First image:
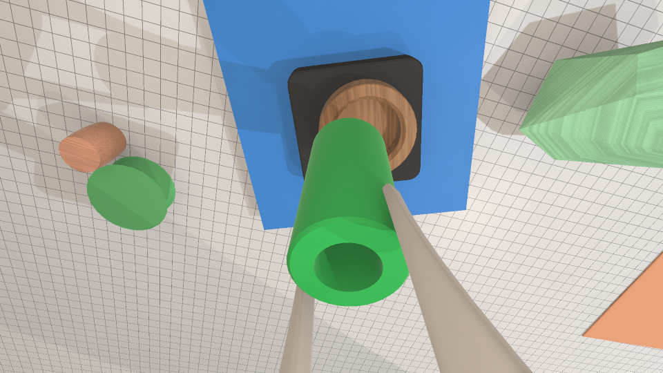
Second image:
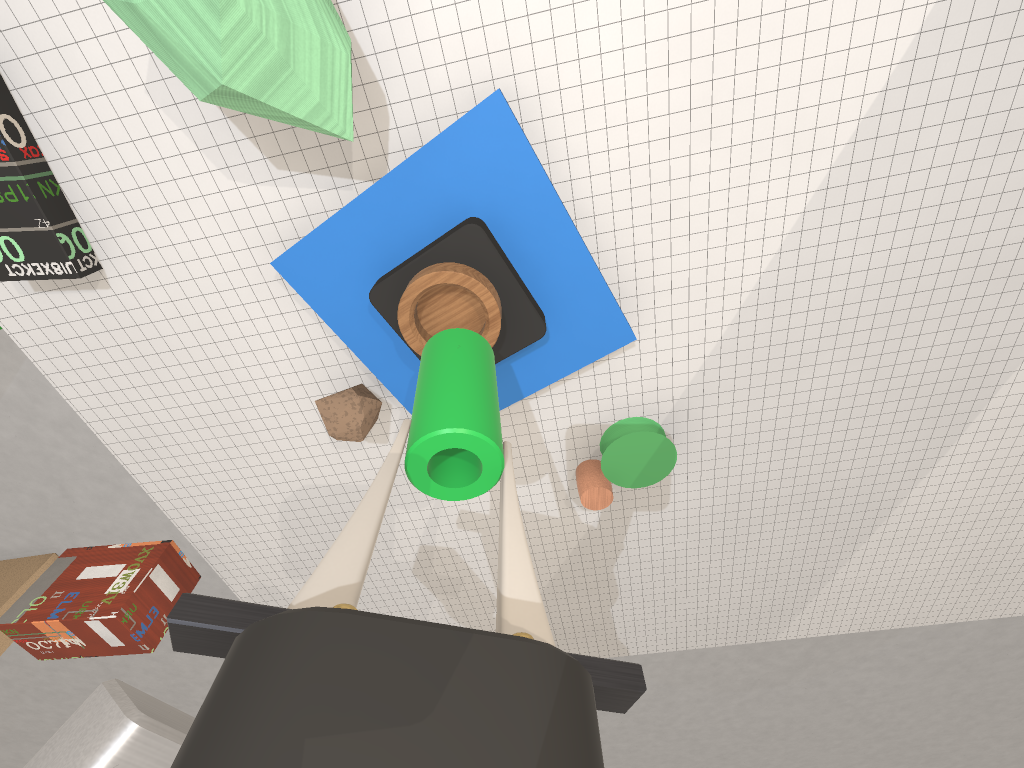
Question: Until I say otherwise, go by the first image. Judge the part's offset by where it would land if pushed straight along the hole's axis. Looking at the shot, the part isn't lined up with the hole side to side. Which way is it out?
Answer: Left

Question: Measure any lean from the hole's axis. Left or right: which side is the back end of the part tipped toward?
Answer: Left

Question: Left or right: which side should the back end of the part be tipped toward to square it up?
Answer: Right

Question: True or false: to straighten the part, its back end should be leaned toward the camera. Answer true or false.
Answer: true

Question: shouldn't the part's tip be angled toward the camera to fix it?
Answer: no

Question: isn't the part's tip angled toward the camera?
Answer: yes
